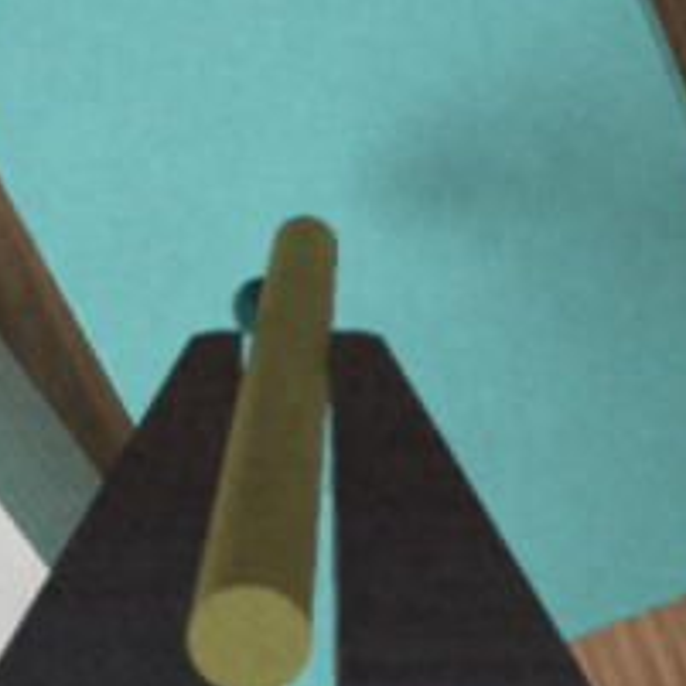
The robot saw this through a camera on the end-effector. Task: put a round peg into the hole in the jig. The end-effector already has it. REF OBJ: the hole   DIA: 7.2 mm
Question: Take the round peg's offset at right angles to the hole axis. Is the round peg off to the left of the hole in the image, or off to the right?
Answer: It's off to the right.
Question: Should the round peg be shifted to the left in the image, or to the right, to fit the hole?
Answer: It should be shifted to the left.
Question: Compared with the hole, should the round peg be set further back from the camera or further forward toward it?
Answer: Further back
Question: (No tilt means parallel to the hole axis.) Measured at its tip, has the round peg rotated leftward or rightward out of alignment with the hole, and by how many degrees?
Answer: Rightward, 2°
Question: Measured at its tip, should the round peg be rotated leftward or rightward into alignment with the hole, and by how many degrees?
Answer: Leftward, 2°
